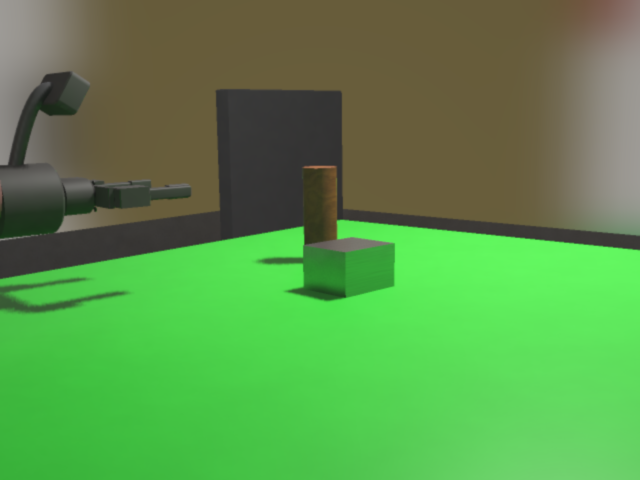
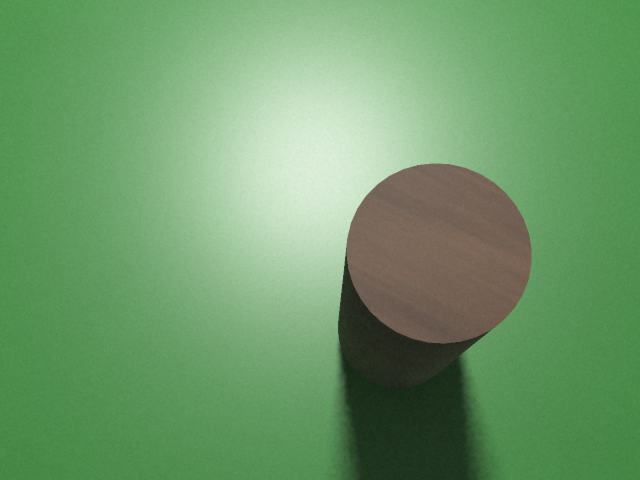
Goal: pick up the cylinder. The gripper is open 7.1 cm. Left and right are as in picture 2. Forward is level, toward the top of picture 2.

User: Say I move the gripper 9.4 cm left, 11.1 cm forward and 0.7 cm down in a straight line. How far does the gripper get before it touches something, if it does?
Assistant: All the way
